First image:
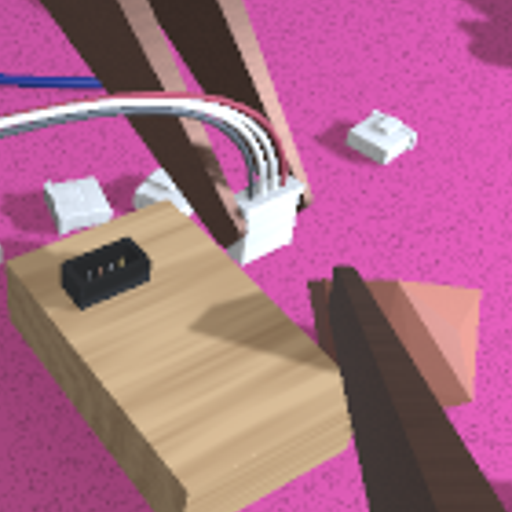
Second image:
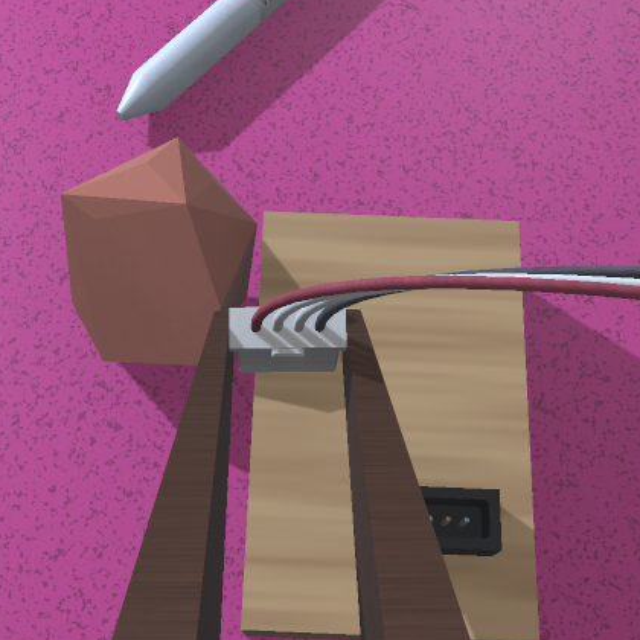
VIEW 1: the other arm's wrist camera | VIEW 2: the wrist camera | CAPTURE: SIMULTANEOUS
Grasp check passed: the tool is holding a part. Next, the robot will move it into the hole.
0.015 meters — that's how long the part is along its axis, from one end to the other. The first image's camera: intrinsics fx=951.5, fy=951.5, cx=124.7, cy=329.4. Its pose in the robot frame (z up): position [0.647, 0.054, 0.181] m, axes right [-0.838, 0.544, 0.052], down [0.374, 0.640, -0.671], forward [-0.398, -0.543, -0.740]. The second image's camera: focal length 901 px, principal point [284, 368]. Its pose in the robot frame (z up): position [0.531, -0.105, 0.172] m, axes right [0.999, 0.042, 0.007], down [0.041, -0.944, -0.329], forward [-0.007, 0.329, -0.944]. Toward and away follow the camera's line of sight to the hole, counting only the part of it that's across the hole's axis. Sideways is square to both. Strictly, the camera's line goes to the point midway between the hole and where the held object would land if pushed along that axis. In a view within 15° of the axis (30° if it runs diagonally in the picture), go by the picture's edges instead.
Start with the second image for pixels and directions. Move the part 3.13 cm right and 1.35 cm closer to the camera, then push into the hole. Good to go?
Not yet. Swing the part's rear end 5 deg farther from the camera, pivoting on its lower end. Roll it 3 deg clockwise, as seen from its rear end. Then make that move, and guide it straight in.
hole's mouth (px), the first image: [105, 261]
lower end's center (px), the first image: [258, 247]
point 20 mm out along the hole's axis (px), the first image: [109, 195]
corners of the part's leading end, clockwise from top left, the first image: [225, 253], [275, 230], [291, 242], [241, 266]
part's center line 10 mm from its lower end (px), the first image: [263, 211]
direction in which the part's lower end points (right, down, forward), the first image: [-0.01, 0.73, 0.69]
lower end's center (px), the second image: [287, 355]
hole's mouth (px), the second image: [440, 517]
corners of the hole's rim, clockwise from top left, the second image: [391, 495], [489, 499], [490, 538], [391, 534]
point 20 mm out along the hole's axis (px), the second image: [465, 492]
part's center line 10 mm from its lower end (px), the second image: [287, 337]
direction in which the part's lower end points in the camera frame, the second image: [0.01, 0.25, 0.97]
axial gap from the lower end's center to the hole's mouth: 1.08 cm
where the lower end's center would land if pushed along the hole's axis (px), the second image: [287, 377]
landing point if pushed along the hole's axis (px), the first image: [251, 282]
